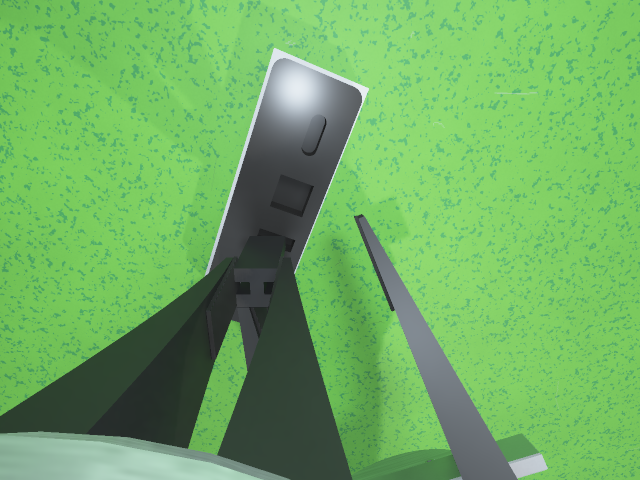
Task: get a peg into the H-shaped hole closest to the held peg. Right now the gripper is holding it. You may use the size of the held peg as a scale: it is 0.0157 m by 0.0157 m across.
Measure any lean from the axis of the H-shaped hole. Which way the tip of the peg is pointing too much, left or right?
It points too much to the right.
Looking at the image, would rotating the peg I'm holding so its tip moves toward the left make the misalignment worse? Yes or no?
No
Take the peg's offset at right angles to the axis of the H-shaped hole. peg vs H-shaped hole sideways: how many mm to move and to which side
1.4 mm, right
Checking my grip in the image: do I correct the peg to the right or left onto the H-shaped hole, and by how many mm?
Right, 1.4 mm
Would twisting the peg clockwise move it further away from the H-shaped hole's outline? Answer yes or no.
No
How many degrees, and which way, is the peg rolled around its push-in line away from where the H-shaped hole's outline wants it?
21° counterclockwise.
